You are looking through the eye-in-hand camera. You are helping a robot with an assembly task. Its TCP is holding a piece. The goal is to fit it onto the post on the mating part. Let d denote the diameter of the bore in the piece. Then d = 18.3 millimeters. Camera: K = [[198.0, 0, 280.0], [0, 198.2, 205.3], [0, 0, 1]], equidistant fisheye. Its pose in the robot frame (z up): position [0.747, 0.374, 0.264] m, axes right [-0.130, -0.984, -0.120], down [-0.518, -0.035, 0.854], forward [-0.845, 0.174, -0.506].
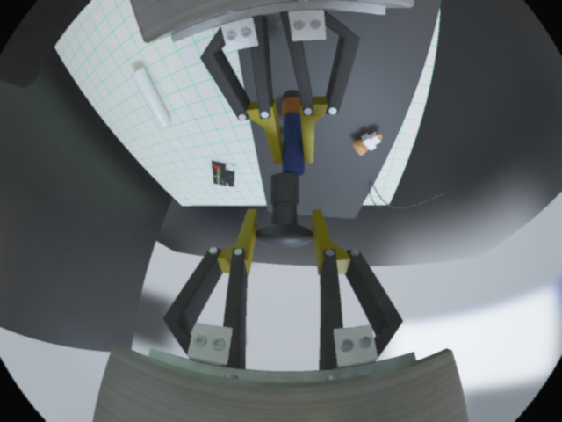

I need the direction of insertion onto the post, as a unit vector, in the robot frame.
[0.36, 0.05, -0.93]
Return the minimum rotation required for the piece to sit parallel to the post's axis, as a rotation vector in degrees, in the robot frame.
[0, 2, 0]
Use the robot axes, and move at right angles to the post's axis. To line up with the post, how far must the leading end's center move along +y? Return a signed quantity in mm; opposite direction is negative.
-7.1
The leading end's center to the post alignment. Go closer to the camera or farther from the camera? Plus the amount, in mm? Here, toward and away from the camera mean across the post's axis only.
Hard to tell from this view: probably between 8.0 mm closer and 2.0 mm farther. I'd look again from closer, or from another side.
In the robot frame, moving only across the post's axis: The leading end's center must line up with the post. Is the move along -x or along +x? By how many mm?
Hard to tell from this view: somewhere between 3.0 mm -x and 7.0 mm +x. I'd look again from closer, or from another side.
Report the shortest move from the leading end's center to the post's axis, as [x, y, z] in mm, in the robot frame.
[2.0, -7.1, 0.4]
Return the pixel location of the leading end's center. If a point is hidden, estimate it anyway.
(284,176)
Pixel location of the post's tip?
(293,173)
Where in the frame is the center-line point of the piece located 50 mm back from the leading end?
(284,243)
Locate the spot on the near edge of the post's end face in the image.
(293,170)
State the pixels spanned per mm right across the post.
1.3
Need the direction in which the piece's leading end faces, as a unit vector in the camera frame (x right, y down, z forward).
[0.01, -0.99, 0.15]
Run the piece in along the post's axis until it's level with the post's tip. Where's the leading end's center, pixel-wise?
(284,174)
